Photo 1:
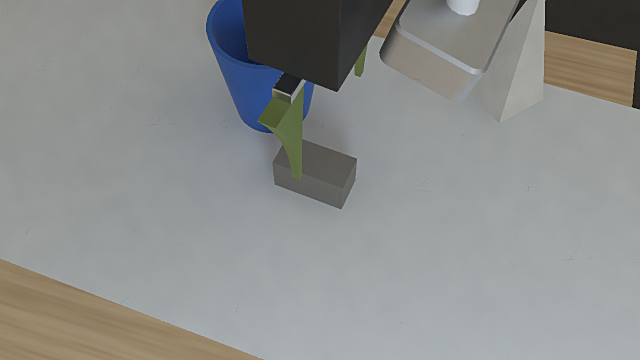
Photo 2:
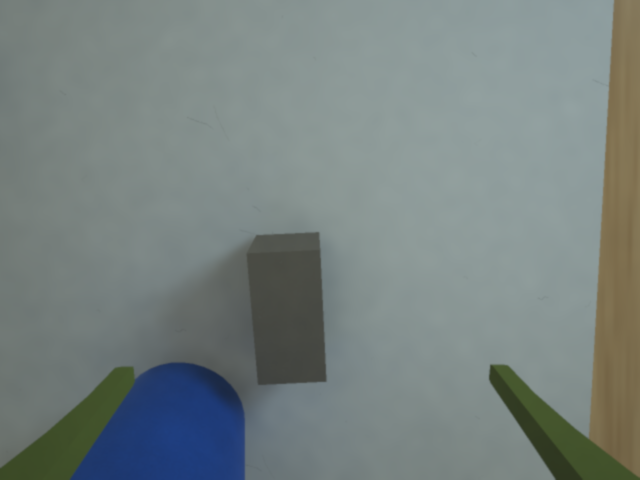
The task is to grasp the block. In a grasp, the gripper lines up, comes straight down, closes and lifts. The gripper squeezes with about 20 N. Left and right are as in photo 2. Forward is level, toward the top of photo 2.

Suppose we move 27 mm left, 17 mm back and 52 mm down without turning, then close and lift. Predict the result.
The fingers miss it, and close on air.

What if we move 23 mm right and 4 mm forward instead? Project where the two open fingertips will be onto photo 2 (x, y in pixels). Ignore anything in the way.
(237, 358) and (593, 356)

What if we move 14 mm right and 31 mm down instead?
(223, 317) and (497, 316)
